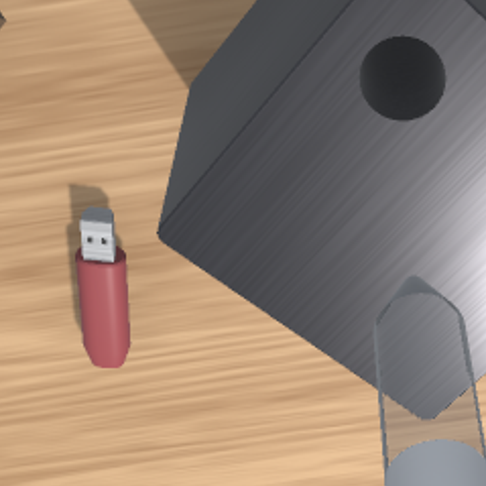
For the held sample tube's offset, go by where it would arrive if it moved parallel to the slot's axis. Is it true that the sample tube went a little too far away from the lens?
Yes
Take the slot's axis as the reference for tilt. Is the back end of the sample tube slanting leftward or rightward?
It slants rightward.
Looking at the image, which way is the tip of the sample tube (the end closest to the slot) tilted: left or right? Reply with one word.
left
